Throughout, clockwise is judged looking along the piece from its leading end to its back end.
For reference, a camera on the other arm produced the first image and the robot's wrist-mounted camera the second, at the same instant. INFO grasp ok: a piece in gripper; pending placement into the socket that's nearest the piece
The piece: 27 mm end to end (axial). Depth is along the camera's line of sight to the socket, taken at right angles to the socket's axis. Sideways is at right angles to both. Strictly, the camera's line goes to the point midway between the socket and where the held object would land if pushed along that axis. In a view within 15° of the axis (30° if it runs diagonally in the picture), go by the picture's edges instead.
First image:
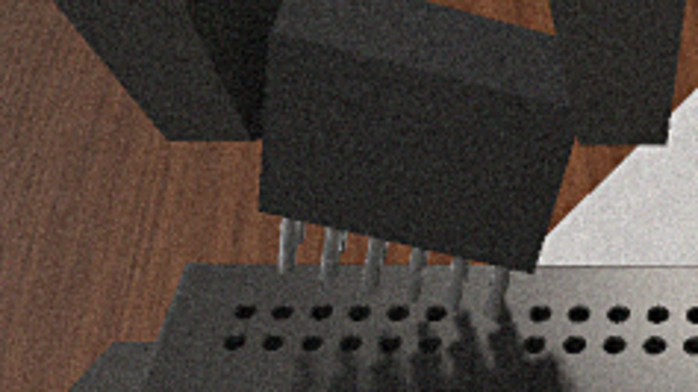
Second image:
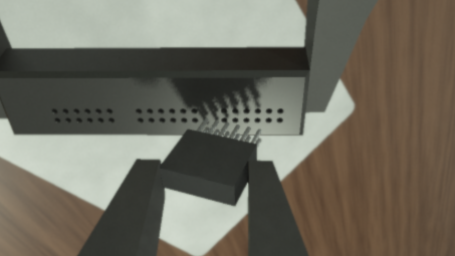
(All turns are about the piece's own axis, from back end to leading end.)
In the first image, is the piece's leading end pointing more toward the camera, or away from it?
away
